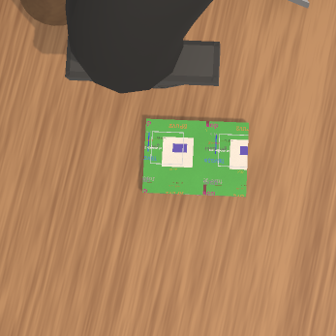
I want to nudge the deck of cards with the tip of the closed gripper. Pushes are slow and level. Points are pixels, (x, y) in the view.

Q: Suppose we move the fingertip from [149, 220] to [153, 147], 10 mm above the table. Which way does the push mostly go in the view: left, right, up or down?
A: up

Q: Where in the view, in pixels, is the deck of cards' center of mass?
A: [196, 157]

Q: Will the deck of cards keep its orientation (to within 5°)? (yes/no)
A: no
